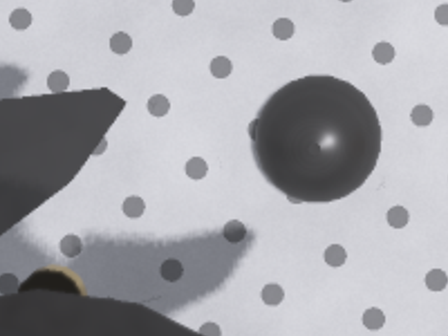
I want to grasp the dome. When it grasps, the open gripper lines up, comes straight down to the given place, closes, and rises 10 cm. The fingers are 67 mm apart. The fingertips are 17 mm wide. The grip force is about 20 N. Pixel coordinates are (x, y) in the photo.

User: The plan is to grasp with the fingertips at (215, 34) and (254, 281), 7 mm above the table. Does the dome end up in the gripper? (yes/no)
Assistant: no
